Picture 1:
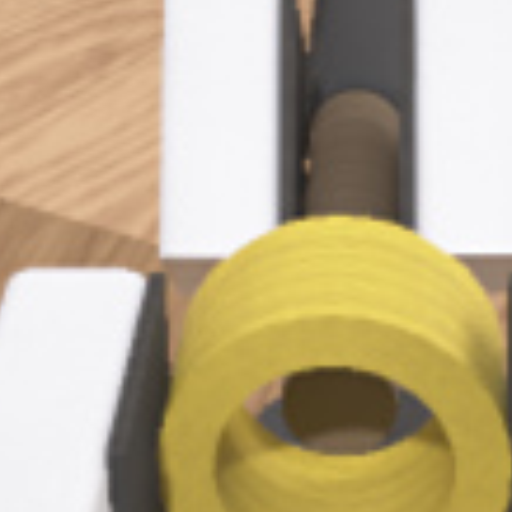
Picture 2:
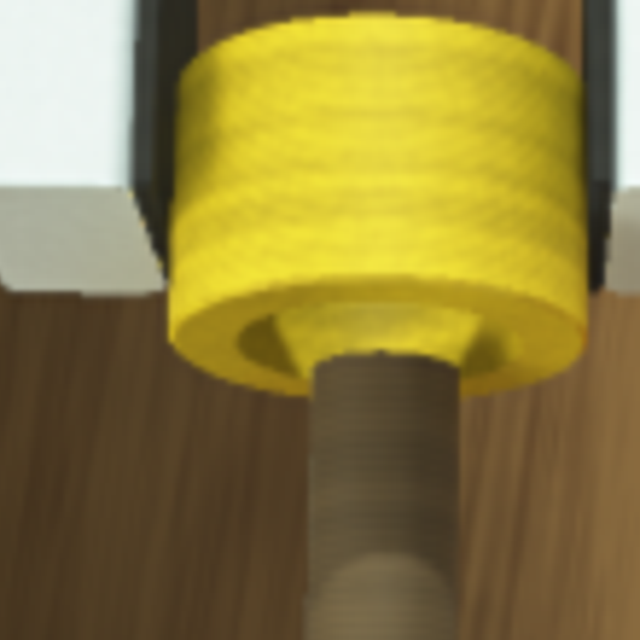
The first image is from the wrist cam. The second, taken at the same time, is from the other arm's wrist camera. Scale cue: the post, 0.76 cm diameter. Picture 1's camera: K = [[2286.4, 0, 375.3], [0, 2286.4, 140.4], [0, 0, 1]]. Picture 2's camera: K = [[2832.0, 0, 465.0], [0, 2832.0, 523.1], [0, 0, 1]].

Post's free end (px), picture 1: (339, 406)
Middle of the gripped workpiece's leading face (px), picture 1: (342, 361)
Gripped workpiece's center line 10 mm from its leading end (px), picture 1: (336, 444)
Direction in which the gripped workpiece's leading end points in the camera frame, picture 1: [0.02, -0.41, 0.91]
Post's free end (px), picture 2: (386, 372)
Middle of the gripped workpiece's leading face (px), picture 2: (378, 345)
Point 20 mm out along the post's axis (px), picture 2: (391, 6)
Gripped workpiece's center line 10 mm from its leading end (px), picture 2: (381, 156)
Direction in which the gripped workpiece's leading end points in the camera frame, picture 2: [-0.01, 0.97, -0.24]
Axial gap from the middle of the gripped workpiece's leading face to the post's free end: 0 mm
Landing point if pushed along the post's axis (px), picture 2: (378, 352)
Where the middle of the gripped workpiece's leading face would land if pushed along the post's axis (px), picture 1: (342, 358)
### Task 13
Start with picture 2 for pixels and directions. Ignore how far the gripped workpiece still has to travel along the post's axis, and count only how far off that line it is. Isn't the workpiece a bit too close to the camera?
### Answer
Yes
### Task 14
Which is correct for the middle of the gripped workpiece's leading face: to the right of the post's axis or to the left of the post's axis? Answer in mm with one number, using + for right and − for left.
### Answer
0
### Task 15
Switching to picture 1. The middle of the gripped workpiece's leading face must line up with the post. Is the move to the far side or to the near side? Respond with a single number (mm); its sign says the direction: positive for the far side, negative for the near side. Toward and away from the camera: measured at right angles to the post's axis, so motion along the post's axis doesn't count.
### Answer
4
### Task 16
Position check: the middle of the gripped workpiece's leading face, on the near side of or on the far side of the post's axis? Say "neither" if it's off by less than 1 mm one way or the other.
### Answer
Near side
